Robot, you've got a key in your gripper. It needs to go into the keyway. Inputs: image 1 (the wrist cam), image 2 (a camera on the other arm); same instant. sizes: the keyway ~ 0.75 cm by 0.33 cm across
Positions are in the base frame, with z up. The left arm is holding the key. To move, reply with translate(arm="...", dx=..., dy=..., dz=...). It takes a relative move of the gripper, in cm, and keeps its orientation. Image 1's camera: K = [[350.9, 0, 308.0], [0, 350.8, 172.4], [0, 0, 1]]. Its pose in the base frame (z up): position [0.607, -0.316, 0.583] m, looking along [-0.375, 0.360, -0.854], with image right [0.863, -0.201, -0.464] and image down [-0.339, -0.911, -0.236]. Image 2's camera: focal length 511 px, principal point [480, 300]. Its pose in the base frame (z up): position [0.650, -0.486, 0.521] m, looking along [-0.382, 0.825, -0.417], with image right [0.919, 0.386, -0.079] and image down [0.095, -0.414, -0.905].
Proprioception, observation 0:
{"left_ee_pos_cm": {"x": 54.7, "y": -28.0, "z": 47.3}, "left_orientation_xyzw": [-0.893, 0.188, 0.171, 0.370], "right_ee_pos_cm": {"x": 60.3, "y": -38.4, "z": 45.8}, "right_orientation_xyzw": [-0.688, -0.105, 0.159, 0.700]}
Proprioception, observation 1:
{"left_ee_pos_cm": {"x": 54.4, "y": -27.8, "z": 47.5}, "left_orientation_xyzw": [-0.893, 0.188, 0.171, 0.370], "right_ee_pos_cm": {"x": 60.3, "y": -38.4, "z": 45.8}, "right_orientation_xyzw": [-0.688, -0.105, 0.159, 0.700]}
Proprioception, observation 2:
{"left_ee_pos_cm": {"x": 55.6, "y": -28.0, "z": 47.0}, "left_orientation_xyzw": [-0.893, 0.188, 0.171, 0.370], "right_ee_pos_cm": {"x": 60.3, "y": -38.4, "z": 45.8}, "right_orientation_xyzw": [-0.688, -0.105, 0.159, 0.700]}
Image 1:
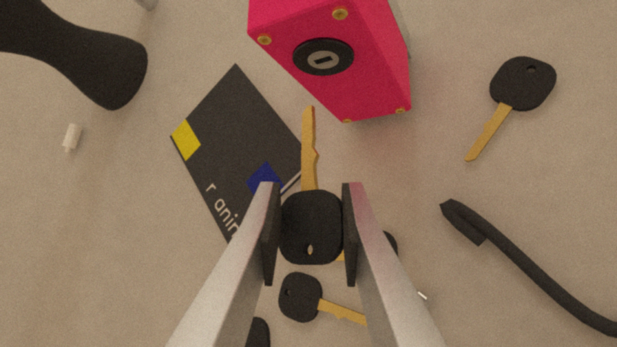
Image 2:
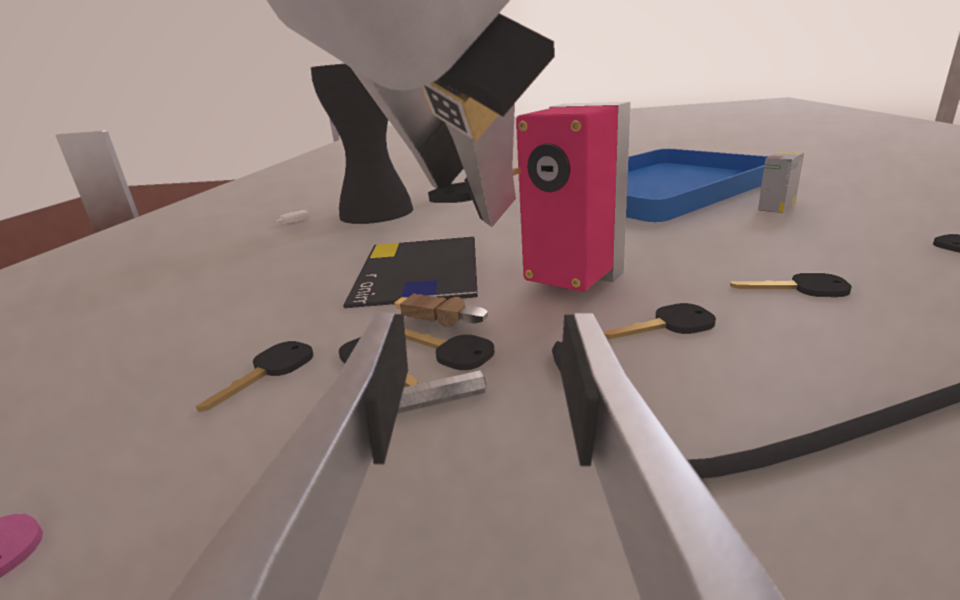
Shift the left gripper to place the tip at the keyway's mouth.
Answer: translate(arm="left", dx=0.9, dy=2.0, dz=-0.3)
